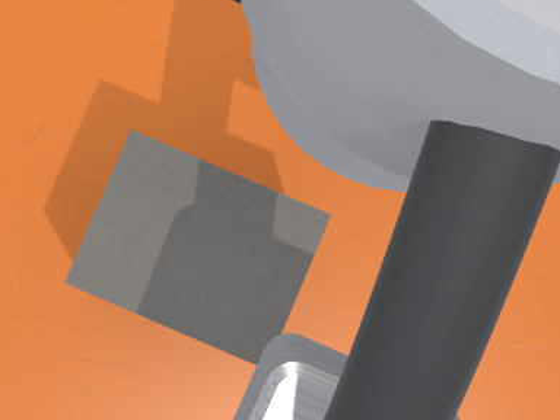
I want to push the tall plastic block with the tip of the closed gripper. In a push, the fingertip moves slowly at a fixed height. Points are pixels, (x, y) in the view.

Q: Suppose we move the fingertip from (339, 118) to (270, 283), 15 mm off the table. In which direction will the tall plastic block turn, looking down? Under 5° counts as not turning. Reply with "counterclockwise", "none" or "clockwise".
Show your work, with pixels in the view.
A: In the view, it goes mostly down.
The center of mass is at (195, 257). Projected to the push's height, it's at (194, 261).
The push's line passes right of the center of mass.
Pushing down, right of the center of mass, turns it clockwise.
Answer: clockwise
